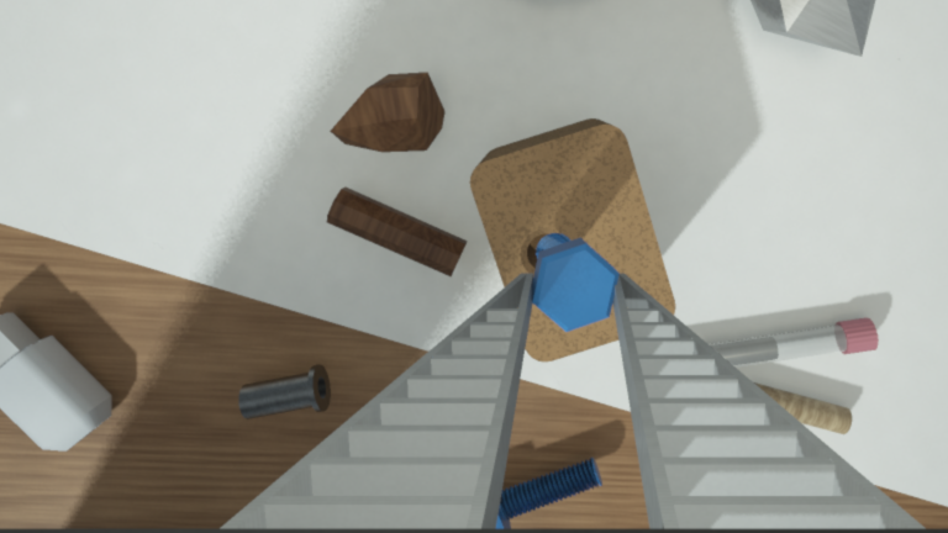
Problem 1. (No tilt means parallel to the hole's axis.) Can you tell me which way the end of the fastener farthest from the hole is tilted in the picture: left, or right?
Right
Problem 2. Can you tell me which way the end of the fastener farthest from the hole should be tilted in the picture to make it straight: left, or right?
Left
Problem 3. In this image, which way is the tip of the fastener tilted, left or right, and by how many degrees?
Left, 4 degrees
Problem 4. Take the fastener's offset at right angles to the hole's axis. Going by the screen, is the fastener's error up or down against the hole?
The error is up on the screen.
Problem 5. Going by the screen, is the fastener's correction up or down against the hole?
The correction is down on the screen.
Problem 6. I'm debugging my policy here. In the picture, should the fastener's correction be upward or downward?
Downward
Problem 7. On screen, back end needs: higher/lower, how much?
Lower, 3°
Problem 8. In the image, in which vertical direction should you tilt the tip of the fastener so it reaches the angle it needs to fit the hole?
Up
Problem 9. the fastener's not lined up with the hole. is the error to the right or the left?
to the right
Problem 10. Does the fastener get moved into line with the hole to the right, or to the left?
left
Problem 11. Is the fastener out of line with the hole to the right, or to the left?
right
